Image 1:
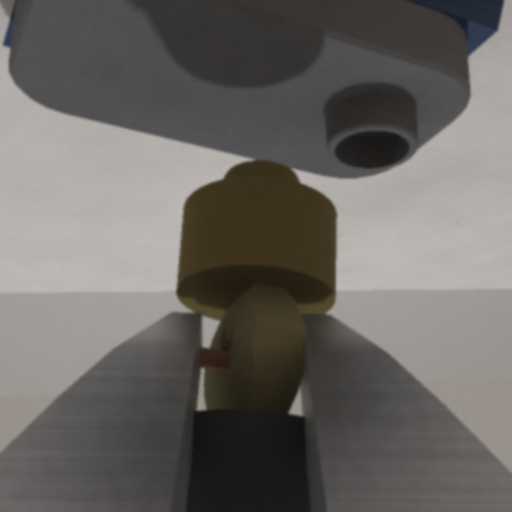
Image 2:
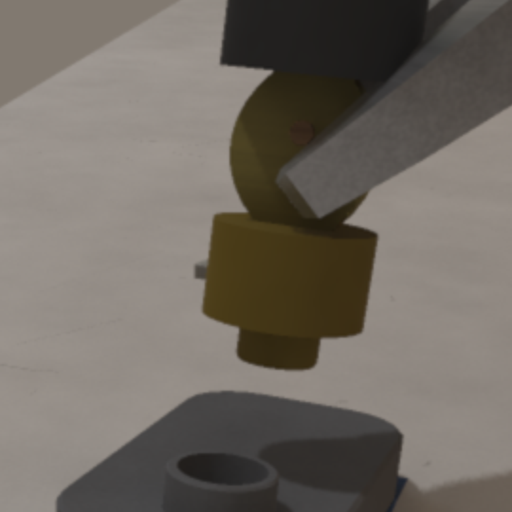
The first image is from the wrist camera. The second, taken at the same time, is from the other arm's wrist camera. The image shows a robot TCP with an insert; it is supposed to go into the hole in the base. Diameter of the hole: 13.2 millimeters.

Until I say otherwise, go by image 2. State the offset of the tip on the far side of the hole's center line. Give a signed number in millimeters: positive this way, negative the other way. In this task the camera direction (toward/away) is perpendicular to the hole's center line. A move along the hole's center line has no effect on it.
20.7

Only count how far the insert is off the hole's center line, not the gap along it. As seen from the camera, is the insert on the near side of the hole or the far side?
far

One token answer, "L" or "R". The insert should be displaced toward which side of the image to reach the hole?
L

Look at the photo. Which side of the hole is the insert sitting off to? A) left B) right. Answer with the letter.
B

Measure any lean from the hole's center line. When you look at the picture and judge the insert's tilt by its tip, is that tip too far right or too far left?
The tip is too far left.

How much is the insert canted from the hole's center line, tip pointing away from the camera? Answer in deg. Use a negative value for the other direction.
-2

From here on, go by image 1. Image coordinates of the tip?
(261, 179)

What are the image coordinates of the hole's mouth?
(371, 150)

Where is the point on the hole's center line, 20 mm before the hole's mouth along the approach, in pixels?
(375, 254)

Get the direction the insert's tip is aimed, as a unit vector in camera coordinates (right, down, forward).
[0.05, -0.94, 0.34]

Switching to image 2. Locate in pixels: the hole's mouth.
(222, 468)

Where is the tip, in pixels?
(276, 360)

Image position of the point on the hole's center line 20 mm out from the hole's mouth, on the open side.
(236, 331)

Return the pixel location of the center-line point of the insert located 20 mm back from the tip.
(294, 230)

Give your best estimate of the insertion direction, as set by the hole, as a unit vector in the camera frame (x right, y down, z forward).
[-0.07, 0.94, 0.34]

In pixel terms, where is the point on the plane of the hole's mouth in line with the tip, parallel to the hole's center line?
(268, 428)

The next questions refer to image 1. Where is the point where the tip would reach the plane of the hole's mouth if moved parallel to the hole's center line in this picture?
(262, 120)
